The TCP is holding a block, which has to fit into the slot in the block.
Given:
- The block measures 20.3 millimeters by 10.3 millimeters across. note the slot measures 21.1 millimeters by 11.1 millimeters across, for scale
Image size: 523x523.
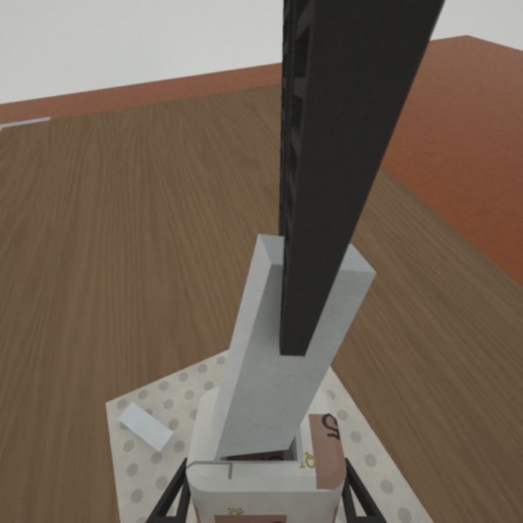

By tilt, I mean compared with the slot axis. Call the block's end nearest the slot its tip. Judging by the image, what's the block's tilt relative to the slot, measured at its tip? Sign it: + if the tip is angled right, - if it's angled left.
-13.4°
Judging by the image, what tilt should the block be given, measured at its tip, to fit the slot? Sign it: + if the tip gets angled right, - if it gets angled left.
13.4°
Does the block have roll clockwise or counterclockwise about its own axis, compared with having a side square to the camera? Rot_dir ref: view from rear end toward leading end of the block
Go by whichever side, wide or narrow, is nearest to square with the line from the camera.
Counterclockwise
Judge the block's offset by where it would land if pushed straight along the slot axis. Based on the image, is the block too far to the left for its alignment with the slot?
Yes
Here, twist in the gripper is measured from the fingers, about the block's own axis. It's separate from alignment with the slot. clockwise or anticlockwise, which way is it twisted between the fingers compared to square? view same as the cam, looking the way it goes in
anticlockwise
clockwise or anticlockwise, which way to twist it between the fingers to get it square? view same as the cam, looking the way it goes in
clockwise
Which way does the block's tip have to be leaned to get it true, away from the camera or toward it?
Toward
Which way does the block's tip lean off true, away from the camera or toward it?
Away
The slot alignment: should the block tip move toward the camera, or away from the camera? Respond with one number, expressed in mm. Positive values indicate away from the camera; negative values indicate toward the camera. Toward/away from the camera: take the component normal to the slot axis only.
+0.6
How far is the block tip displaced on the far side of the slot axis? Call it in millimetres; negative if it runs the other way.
-0.6
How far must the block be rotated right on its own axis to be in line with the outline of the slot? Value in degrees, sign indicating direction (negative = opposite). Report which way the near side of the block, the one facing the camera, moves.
-13.3
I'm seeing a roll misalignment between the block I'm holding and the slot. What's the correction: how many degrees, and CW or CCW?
13.3° CW
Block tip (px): [249, 434]
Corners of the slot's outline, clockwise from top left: [224, 420], [294, 420], [297, 457], [219, 457]
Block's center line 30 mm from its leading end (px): [276, 362]
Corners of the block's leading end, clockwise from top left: [211, 420], [278, 415], [288, 449], [214, 457]
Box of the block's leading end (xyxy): [211, 415, 288, 457]
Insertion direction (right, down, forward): [0.00, 0.86, 0.50]
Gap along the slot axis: 2.8 mm
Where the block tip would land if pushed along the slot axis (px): [249, 440]
